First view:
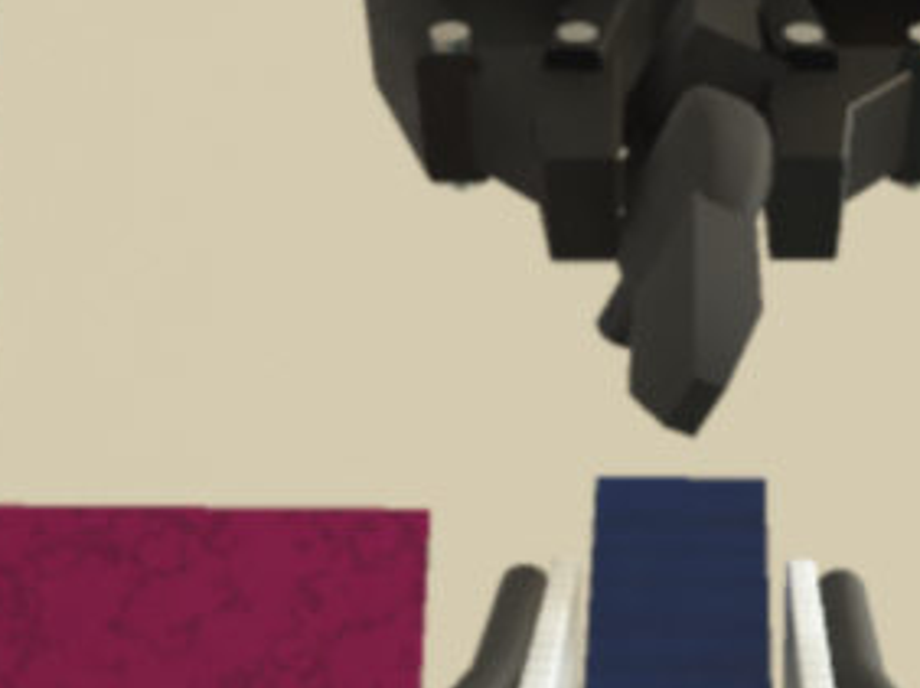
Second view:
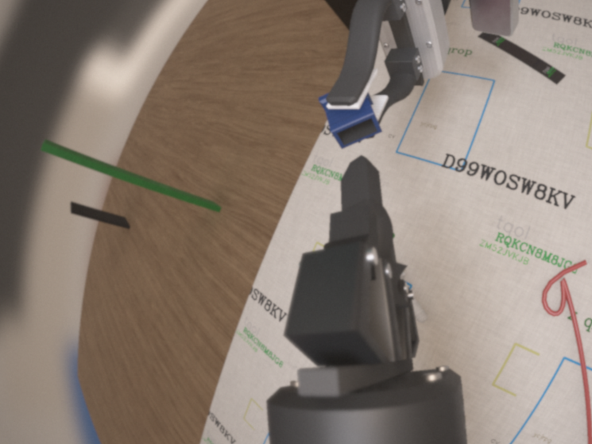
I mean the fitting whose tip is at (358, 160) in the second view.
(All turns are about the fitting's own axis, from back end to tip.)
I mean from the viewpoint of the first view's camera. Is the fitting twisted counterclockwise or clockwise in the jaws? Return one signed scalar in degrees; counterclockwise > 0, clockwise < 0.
-26

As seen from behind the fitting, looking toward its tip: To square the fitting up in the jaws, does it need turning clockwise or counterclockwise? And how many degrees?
clockwise, 26 deg
